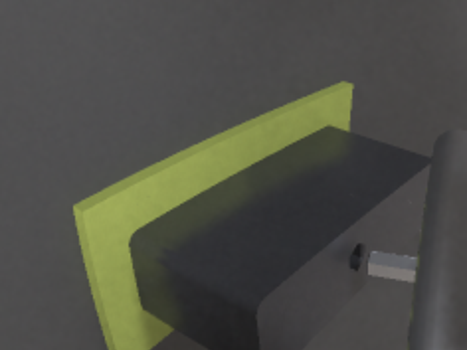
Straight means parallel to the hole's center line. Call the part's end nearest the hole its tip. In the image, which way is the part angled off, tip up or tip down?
Tip down
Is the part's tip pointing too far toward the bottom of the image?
Yes
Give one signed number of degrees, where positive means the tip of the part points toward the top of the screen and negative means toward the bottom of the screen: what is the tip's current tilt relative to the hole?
-11
